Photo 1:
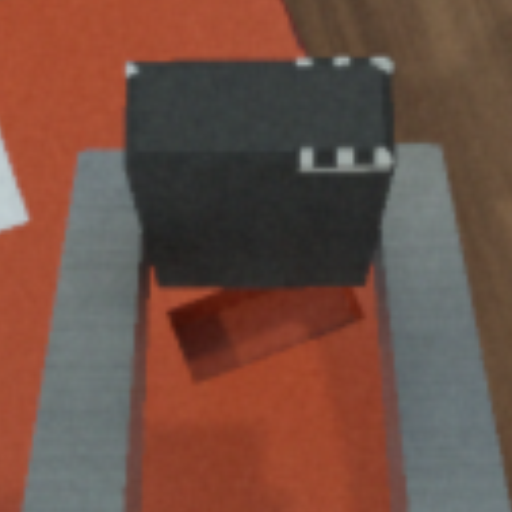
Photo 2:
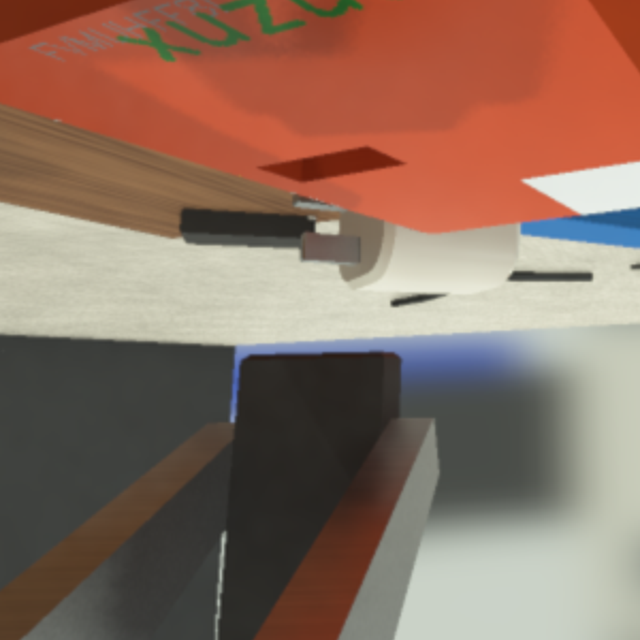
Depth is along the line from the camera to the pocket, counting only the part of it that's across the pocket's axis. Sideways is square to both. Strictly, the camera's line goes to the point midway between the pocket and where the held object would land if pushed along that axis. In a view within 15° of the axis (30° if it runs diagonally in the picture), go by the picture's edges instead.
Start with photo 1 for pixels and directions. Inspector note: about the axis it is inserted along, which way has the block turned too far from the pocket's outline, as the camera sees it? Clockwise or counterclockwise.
clockwise

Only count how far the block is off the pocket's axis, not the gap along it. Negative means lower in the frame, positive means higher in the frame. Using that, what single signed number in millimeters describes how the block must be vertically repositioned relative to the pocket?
-0.9 mm

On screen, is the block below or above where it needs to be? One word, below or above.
above

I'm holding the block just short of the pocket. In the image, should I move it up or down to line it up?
down
